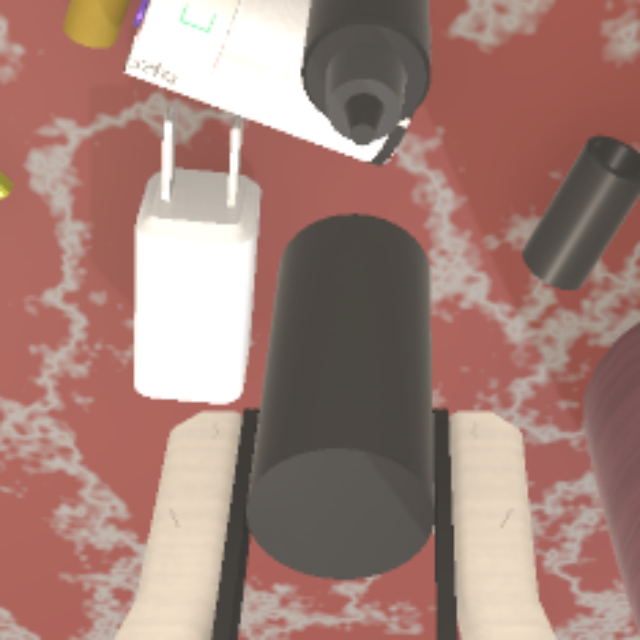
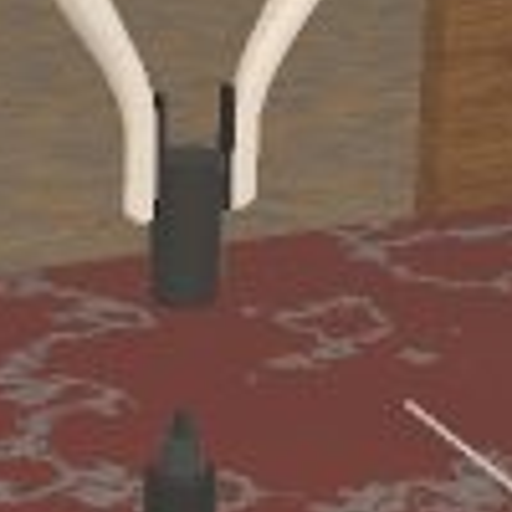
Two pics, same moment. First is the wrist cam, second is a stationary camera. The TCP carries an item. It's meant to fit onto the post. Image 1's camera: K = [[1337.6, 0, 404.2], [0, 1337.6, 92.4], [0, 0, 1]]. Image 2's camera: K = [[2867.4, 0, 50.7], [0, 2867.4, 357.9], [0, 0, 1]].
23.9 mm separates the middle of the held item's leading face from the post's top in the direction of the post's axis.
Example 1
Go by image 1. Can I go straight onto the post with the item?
Yes. It's lined up and straight, so guide it straight on.
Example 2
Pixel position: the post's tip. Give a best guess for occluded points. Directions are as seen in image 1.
[362, 135]
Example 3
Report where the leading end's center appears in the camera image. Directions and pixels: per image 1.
[354, 273]
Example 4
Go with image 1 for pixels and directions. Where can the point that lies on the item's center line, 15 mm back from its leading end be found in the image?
[348, 384]
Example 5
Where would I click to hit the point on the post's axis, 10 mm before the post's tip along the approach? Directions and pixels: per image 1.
[359, 187]
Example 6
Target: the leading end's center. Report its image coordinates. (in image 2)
[184, 298]
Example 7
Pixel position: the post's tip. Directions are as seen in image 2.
[181, 411]
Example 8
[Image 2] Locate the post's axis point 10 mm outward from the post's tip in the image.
[182, 364]
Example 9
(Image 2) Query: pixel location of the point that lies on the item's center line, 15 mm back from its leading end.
[185, 225]
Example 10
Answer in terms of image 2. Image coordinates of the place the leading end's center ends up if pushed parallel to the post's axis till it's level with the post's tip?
[182, 412]
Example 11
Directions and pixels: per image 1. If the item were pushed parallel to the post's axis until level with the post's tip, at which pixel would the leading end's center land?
[362, 136]
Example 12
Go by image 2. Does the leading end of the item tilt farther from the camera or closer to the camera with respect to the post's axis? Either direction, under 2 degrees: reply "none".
none
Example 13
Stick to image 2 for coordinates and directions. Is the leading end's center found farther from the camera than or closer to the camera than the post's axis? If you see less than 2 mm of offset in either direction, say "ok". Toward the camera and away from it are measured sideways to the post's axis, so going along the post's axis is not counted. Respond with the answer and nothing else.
ok
